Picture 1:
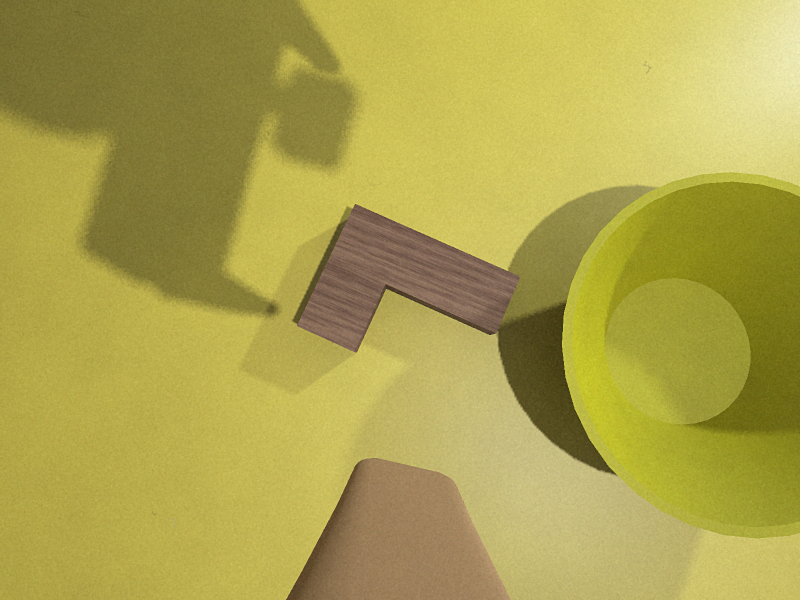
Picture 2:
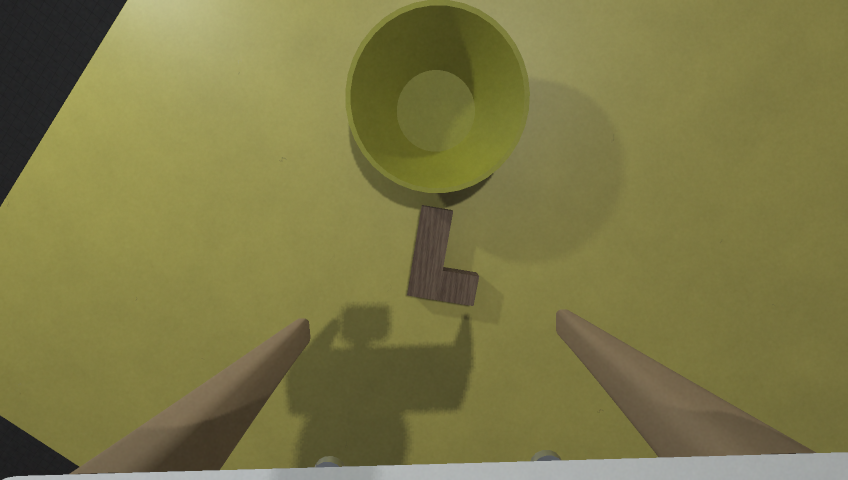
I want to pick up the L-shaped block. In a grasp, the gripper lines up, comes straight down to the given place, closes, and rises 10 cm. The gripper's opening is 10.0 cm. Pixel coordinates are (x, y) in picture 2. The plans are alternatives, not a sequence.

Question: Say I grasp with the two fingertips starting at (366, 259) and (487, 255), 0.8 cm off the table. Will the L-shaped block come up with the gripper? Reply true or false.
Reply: true

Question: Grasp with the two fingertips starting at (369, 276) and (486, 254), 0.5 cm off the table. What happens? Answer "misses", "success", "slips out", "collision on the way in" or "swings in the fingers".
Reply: success

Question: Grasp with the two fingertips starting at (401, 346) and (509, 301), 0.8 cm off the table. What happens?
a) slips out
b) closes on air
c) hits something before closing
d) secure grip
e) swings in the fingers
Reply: b

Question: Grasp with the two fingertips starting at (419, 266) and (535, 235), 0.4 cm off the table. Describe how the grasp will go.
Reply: A finger hits the L-shaped block on the way in.

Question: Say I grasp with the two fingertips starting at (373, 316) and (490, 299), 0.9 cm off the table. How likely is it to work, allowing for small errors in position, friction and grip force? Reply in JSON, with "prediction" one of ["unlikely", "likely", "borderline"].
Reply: {"prediction": "unlikely"}

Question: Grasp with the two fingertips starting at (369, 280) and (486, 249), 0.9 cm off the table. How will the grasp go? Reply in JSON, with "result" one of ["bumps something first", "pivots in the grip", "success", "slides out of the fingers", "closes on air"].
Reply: {"result": "success"}
